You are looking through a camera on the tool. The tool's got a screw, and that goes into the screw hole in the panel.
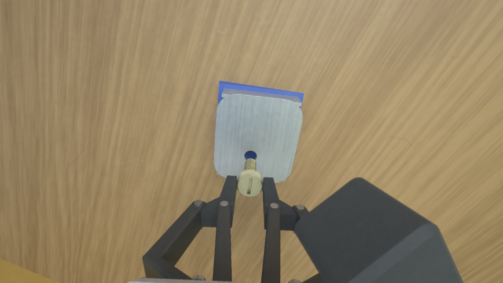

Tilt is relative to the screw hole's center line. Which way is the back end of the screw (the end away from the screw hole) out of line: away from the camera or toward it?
Toward it

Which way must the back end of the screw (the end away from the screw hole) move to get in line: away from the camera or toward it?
Away from the camera

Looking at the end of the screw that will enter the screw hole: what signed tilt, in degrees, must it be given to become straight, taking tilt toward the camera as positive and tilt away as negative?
7°

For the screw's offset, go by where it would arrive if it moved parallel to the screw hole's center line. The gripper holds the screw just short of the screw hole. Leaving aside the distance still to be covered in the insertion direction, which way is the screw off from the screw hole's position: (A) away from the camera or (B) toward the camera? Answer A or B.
A

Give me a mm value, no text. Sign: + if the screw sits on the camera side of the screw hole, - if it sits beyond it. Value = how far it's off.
-2.2

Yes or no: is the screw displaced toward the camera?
No
